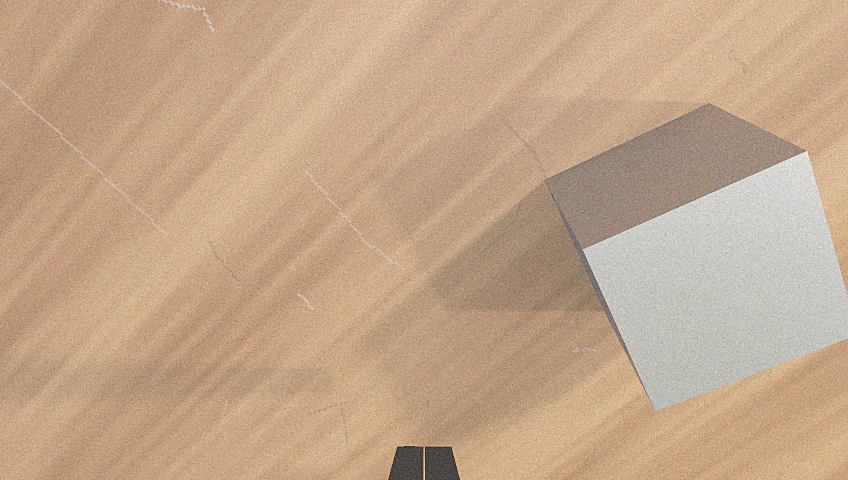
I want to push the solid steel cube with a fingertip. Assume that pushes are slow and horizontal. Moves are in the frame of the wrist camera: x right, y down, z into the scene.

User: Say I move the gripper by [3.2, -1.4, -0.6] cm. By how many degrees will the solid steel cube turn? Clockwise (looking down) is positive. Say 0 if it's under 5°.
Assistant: -28

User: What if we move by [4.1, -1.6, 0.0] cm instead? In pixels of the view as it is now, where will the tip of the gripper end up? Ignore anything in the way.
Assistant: [737, 339]
